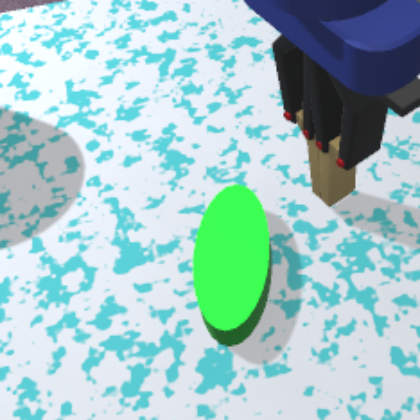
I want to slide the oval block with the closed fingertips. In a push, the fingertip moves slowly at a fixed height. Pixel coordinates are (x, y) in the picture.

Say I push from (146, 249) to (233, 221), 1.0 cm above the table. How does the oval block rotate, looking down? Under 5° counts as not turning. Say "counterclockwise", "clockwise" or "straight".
clockwise
